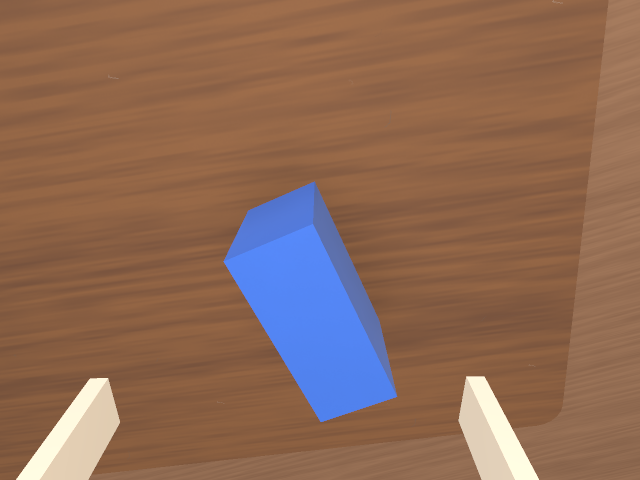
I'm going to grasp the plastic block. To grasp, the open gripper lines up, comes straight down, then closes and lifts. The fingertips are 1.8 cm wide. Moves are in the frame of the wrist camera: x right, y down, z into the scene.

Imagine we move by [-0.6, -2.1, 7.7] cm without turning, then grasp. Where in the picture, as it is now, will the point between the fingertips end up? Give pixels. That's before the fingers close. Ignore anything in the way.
[288, 295]

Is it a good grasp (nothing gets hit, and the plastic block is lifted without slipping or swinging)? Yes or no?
Yes
